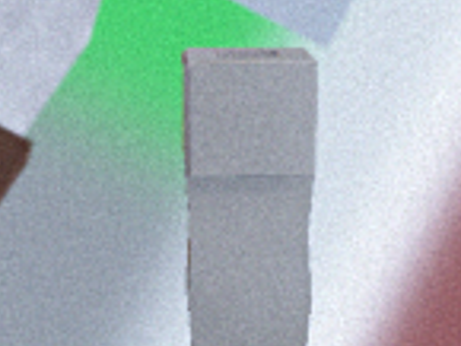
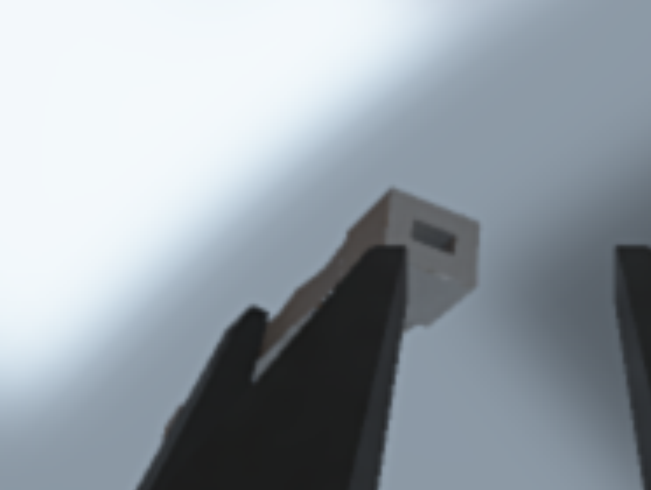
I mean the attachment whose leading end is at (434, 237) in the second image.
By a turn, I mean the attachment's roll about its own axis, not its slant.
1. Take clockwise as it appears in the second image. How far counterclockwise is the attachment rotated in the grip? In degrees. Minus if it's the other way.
+5
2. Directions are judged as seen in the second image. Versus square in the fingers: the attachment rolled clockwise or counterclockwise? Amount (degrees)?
Counterclockwise, 5°
